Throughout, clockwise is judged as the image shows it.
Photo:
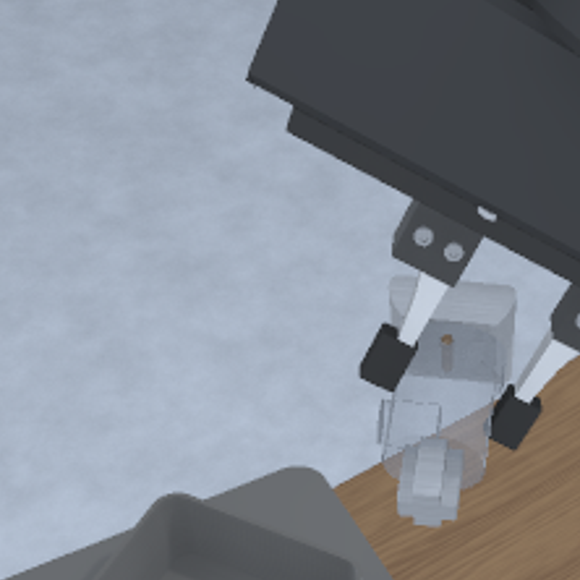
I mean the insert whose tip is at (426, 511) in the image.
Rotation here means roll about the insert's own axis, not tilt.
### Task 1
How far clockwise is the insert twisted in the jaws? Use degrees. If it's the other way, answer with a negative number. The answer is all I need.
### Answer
-26
